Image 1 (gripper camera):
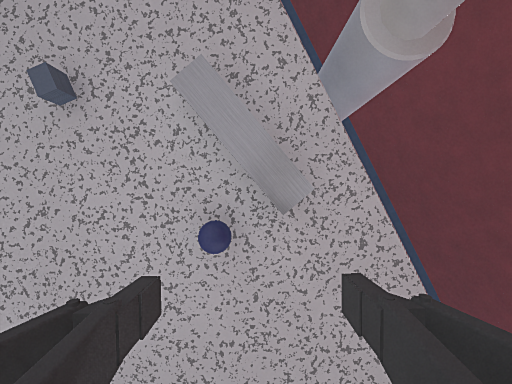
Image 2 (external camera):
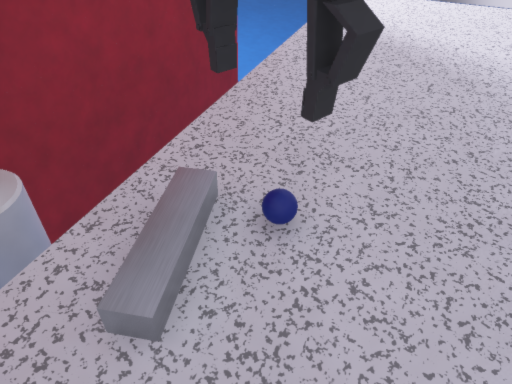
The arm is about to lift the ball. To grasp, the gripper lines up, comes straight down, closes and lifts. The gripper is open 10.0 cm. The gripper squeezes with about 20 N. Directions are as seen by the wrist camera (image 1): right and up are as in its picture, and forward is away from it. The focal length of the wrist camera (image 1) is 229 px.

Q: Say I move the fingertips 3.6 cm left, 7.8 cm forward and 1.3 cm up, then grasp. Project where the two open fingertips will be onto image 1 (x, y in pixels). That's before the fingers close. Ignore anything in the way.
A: (157, 241) and (268, 240)

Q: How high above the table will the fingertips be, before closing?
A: 3.2 cm

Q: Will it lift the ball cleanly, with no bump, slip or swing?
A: No.

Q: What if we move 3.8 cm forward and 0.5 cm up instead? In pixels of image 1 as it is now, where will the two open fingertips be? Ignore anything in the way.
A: (183, 264) and (321, 262)

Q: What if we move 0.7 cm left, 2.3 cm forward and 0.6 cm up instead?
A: (165, 270) and (317, 268)

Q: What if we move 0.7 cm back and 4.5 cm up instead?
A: (156, 214) and (345, 212)

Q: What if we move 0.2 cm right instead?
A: (165, 295) and (345, 292)

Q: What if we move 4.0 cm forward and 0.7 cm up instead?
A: (183, 261) and (320, 259)

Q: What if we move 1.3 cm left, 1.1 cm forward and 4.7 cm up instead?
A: (146, 209) and (312, 207)

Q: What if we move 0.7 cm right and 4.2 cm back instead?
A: (132, 346) and (401, 342)

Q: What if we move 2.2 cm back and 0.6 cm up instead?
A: (141, 303) and (358, 300)
